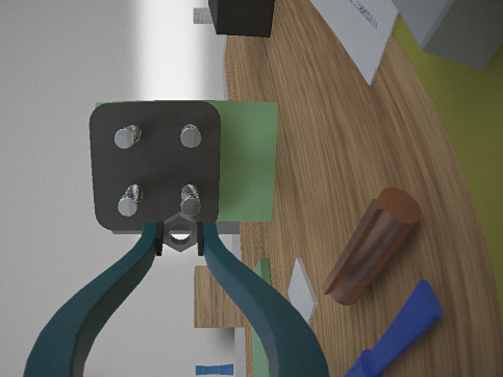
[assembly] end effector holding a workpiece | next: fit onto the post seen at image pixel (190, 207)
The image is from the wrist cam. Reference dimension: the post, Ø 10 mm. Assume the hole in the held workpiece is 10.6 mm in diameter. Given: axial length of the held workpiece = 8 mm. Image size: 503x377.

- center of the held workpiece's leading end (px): (180, 229)
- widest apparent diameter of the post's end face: 19 px
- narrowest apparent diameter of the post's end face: 18 px
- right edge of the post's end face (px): (200, 207)
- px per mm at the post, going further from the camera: 1.9
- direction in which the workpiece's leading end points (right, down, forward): [0.00, -0.30, 0.95]
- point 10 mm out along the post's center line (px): (191, 213)
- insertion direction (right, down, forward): [0.00, -0.36, 0.93]
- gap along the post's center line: 0.0020 m
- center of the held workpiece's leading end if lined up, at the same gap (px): (190, 208)
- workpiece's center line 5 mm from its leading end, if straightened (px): (180, 232)
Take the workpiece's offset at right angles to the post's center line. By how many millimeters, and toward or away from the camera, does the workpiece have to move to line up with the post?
11.0 mm toward the camera.
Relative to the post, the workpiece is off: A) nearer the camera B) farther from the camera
B
